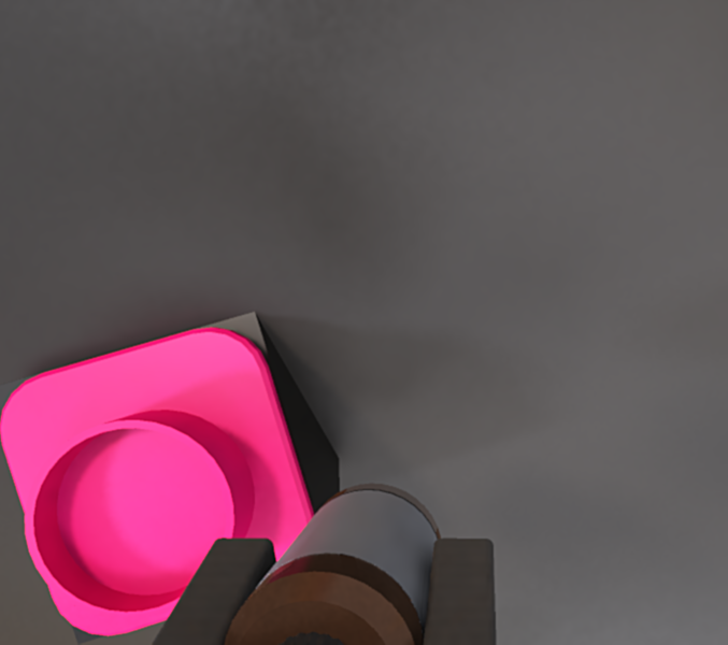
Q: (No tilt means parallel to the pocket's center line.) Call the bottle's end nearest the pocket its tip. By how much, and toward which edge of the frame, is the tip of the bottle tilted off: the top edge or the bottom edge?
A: 3.0° toward the top edge
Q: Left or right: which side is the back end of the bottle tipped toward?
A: Left
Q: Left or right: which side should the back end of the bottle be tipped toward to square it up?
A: Right
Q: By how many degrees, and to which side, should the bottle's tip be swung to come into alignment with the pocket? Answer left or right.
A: 5.8 degrees, left
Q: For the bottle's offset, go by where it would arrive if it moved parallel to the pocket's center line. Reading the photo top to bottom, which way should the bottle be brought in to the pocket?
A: Toward the top
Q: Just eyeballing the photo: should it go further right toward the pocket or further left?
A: It should go further left.
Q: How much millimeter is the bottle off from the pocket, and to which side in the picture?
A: 40.2 mm to the right
